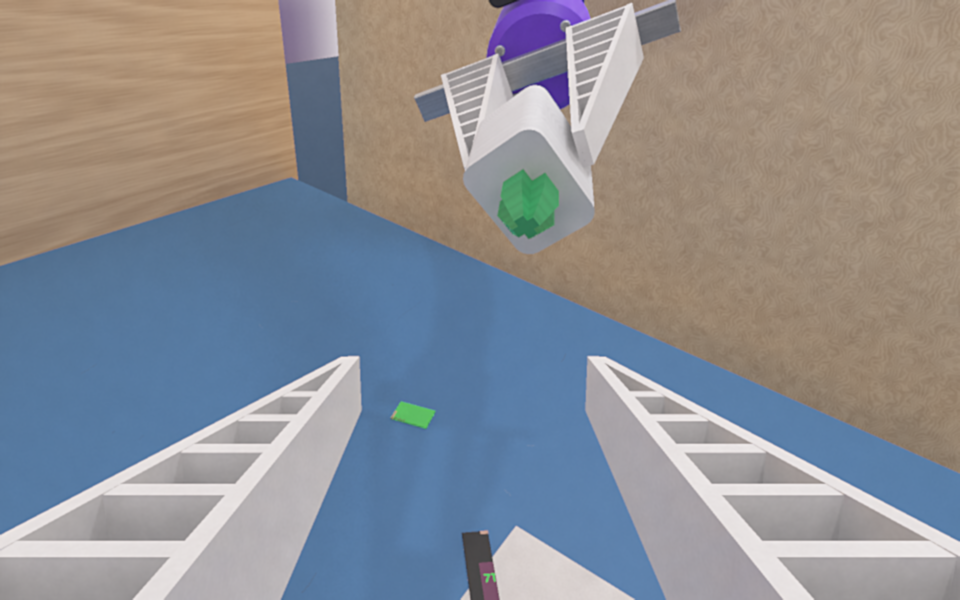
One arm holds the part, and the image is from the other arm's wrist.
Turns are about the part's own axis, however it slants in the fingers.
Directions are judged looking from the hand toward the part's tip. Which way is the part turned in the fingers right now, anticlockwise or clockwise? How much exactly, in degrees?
clockwise, 17 degrees
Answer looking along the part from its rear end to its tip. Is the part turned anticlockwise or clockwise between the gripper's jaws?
clockwise
